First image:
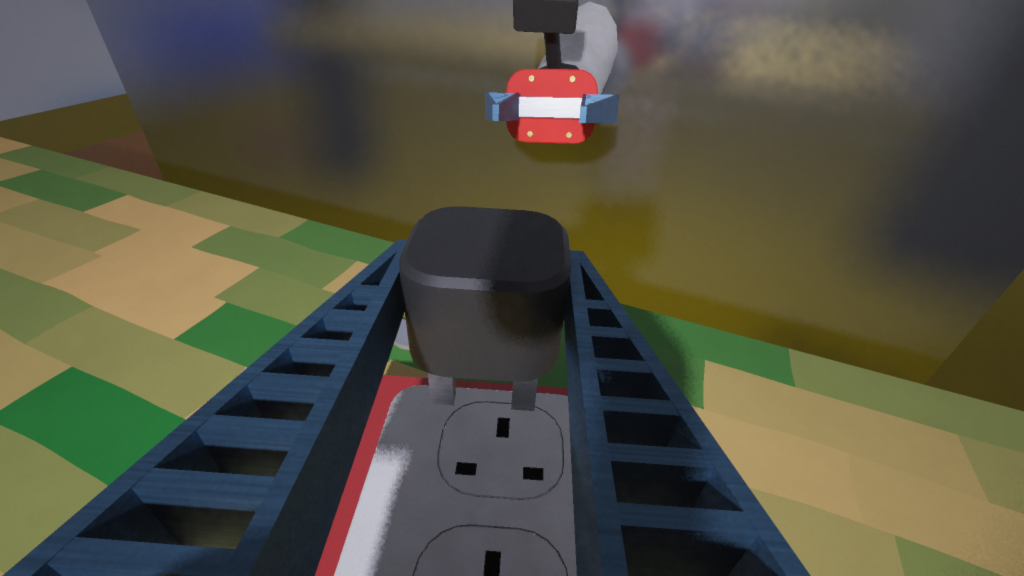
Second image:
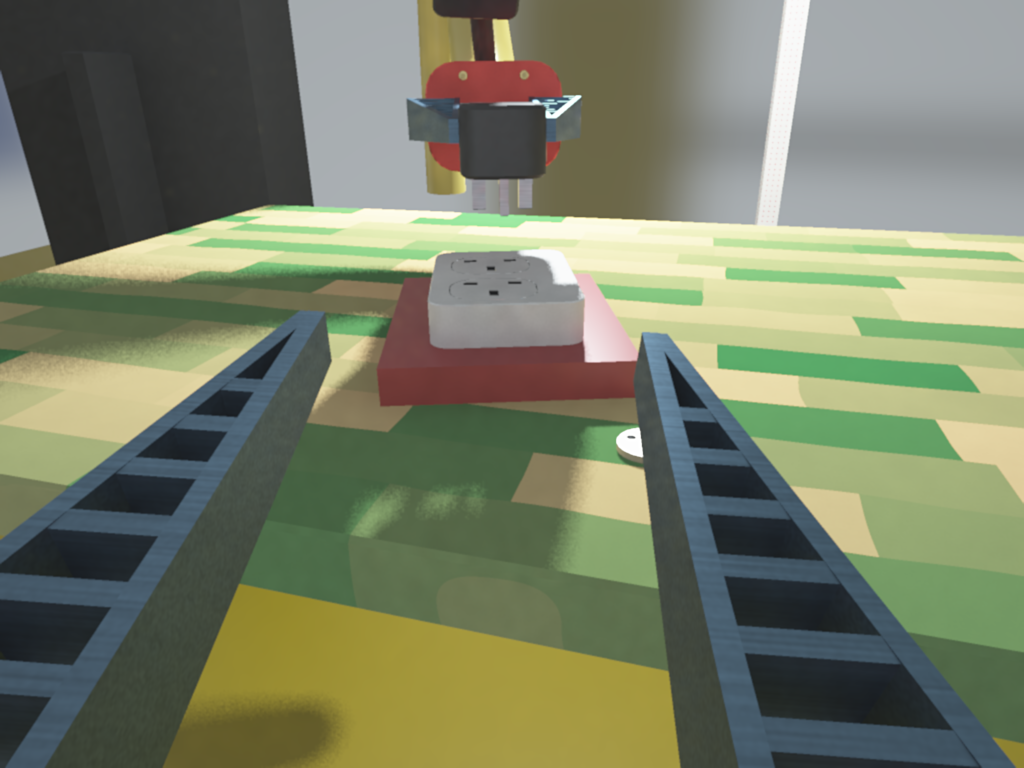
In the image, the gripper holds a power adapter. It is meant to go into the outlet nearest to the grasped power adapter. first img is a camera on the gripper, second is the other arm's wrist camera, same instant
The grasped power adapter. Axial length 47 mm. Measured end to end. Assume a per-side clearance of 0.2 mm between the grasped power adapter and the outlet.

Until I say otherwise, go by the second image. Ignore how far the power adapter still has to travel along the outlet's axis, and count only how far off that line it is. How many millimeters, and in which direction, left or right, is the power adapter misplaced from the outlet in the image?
5.4 mm, right

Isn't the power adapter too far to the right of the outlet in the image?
Yes

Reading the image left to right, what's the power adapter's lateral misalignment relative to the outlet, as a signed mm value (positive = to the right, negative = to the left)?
+5.4 mm

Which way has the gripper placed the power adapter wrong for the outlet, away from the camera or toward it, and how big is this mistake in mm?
Away from the camera, 2.0 mm.

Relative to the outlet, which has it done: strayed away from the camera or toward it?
away

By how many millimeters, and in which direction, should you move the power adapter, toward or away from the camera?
2.0 mm toward the camera
